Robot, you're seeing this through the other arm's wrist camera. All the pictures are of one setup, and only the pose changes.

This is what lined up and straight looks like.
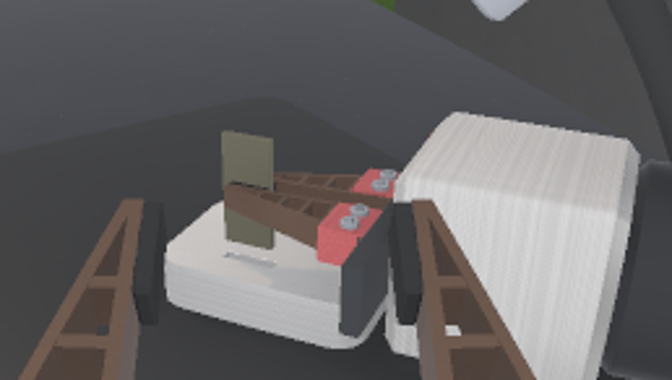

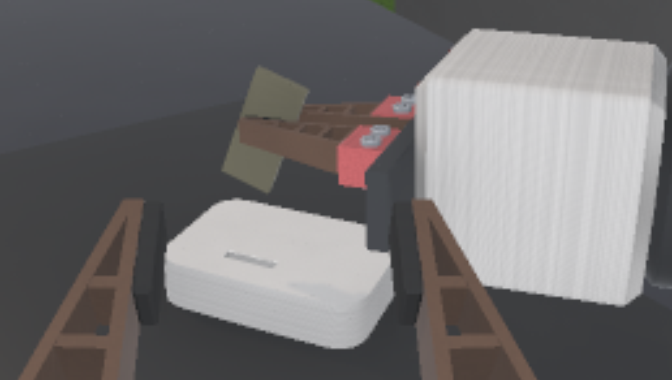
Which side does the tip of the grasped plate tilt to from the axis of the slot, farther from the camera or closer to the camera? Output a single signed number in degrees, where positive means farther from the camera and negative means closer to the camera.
9
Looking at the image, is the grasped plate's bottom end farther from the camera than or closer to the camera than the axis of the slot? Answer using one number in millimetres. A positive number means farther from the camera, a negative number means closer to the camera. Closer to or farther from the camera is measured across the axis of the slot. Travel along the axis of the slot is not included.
2
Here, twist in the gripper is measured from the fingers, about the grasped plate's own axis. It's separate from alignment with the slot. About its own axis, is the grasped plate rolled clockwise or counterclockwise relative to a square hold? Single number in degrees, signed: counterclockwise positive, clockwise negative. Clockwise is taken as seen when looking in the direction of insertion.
5
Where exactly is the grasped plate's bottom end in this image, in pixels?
(246, 180)
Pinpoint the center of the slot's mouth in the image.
(250, 259)
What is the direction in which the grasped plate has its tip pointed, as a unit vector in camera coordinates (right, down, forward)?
[-0.31, 0.81, 0.50]

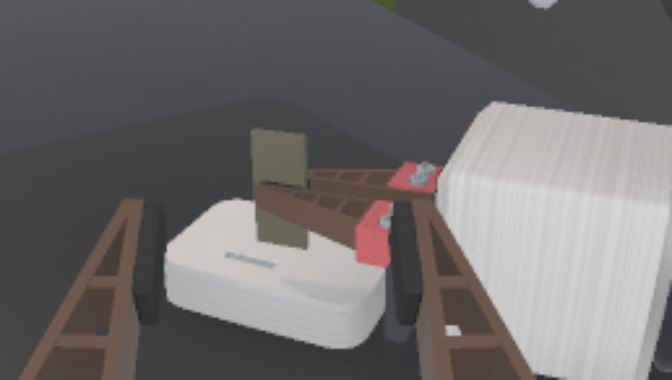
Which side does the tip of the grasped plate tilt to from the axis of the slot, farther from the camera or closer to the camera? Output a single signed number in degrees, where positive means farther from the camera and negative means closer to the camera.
1
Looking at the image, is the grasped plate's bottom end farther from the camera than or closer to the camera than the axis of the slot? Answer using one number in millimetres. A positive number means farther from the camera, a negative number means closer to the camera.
-9
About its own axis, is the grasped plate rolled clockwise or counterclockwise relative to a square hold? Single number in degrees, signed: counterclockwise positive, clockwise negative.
3
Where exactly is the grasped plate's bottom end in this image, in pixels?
(282, 243)
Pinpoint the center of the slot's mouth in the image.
(250, 259)
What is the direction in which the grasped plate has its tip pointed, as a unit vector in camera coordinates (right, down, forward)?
[0.04, 0.91, 0.41]

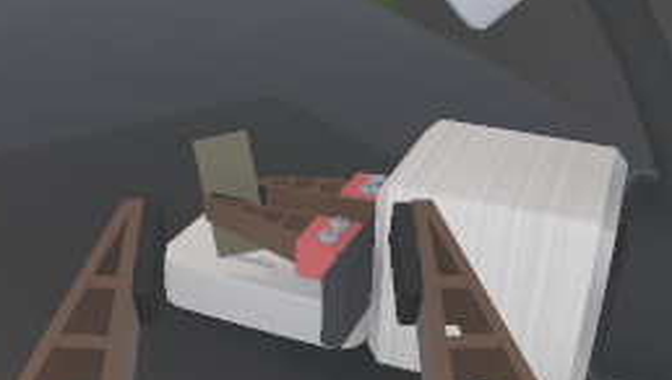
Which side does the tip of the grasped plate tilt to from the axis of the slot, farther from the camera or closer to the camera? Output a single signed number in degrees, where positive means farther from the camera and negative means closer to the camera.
-14
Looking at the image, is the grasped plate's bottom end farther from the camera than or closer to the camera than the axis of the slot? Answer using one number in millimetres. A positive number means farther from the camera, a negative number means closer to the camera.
-7
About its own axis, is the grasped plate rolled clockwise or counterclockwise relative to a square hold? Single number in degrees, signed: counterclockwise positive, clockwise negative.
29
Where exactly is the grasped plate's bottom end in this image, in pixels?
(244, 252)
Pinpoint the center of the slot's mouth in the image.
(250, 259)
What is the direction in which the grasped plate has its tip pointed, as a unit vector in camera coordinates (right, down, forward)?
[0.19, 0.97, 0.16]

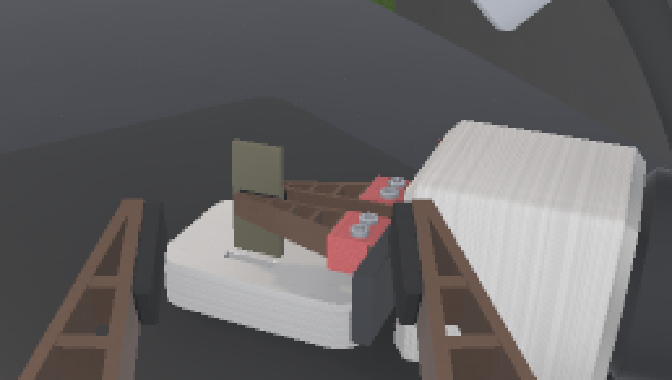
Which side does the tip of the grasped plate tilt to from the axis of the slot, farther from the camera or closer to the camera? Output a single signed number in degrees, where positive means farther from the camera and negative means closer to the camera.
0
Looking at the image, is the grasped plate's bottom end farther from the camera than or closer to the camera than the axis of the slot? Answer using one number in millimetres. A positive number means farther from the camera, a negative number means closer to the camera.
0
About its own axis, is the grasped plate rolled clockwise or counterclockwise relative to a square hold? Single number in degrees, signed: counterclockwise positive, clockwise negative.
0
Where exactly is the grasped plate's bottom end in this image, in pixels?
(258, 251)
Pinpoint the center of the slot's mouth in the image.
(250, 259)
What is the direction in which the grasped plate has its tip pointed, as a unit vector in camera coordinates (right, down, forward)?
[0.00, 0.92, 0.39]

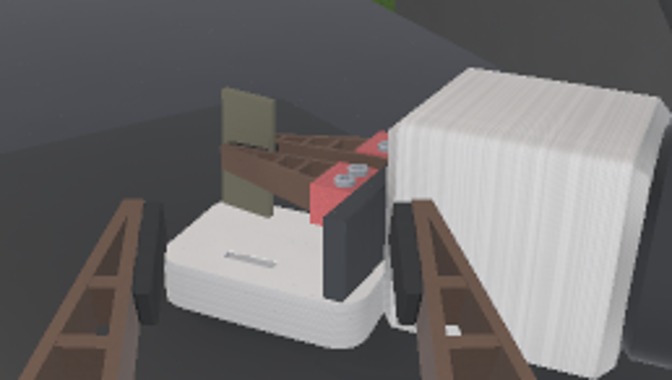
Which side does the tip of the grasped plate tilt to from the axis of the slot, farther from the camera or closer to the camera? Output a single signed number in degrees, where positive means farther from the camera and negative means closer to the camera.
3
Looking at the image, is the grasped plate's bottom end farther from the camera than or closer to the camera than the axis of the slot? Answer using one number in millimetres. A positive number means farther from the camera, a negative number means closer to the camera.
-10
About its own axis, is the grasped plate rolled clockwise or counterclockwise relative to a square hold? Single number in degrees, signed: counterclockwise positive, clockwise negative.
-1
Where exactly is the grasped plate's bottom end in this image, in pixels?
(247, 209)
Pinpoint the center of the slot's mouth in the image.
(250, 259)
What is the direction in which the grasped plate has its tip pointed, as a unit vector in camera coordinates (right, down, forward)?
[-0.02, 0.90, 0.44]

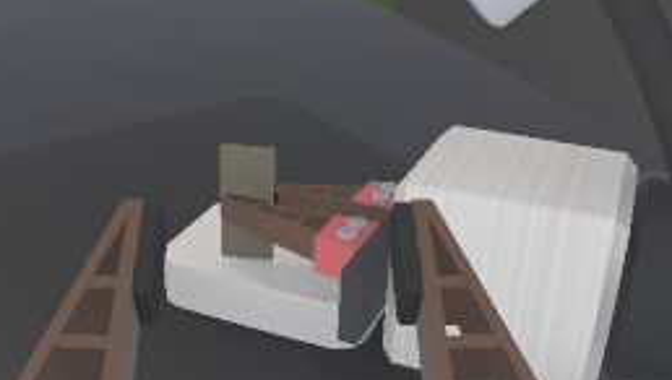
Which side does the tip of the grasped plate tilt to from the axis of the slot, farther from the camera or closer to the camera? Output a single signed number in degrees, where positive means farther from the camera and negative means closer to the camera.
-3
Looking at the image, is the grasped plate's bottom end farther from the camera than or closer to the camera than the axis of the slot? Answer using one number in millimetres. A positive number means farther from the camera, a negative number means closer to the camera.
-2
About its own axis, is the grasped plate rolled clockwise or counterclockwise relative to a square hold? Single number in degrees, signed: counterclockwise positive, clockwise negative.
15
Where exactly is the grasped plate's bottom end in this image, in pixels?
(247, 256)
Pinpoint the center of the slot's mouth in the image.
(250, 259)
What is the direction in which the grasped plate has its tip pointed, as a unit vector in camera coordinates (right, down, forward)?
[-0.01, 0.94, 0.35]

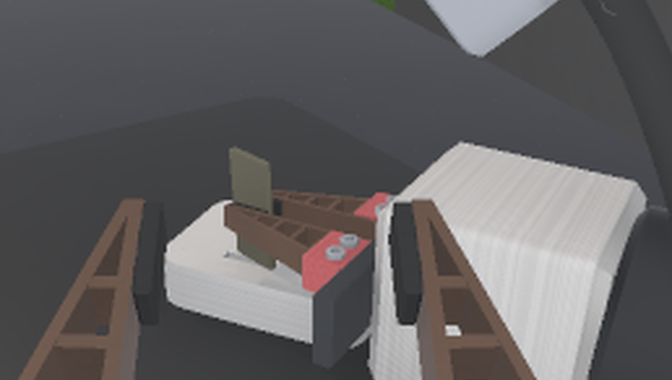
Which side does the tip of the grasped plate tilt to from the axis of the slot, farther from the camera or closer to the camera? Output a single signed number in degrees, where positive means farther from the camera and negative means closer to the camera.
1
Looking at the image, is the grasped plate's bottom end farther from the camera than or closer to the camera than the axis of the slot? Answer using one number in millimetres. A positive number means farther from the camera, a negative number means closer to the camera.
-1
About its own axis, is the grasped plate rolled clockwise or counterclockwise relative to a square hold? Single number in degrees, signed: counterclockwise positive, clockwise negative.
-16
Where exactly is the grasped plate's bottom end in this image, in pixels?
(256, 260)
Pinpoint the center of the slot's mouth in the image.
(250, 259)
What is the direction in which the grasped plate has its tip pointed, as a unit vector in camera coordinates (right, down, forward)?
[0.05, 0.91, 0.42]
